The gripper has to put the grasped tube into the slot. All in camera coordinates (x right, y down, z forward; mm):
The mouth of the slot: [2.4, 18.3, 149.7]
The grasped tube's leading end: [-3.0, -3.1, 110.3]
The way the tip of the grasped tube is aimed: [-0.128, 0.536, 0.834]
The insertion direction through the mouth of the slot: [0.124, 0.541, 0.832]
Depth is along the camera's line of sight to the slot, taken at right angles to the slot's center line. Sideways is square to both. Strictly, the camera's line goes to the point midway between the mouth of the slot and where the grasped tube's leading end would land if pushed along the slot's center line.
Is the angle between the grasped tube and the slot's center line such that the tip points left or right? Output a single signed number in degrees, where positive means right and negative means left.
-14

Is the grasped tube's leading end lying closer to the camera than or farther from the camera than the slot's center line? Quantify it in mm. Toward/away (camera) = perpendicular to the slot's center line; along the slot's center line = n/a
Closer, 3.5 mm

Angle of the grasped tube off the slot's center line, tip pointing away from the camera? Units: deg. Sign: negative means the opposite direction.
4
